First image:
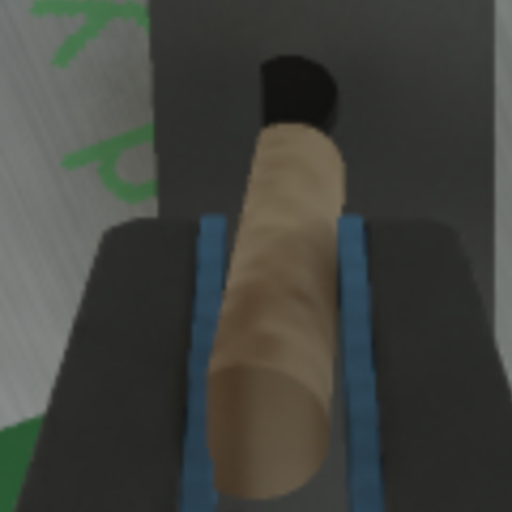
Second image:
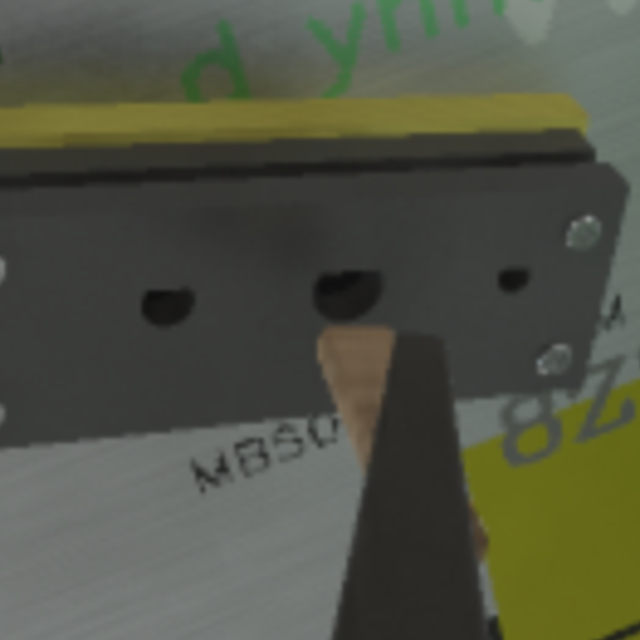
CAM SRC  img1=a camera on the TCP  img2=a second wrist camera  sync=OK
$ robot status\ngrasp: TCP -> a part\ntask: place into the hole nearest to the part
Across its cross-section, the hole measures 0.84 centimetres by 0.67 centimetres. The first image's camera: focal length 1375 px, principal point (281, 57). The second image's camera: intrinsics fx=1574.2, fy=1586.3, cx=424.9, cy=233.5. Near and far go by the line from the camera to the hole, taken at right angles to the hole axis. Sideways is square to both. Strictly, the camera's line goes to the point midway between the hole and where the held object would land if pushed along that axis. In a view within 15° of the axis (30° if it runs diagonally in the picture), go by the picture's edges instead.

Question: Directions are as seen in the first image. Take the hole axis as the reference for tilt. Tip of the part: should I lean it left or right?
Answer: Left.

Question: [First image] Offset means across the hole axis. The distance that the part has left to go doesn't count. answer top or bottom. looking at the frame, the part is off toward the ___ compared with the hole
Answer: bottom

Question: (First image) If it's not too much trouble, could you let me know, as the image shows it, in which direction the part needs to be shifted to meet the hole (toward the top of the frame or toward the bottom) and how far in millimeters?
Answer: Toward the top of the frame, 2.8 mm

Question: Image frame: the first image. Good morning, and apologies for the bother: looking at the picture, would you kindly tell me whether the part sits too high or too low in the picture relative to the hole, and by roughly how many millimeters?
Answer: Too low, by 2.8 mm

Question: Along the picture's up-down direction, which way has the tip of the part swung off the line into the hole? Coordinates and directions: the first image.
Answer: Upward

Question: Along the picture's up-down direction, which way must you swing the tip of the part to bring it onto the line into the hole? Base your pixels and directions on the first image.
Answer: Downward
